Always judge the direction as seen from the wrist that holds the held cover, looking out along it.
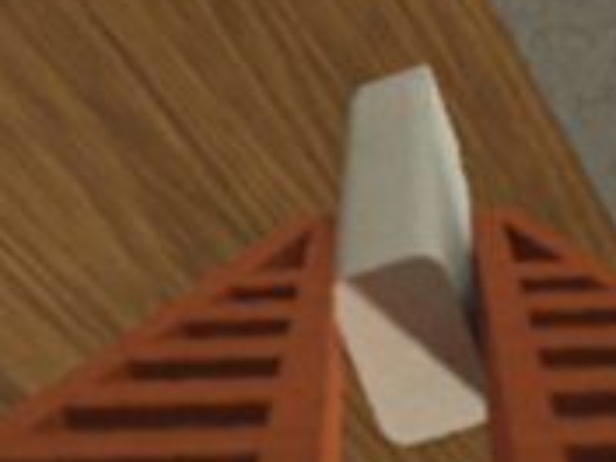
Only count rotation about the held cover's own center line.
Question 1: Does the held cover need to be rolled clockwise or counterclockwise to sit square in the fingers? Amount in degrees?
clockwise, 17.6°
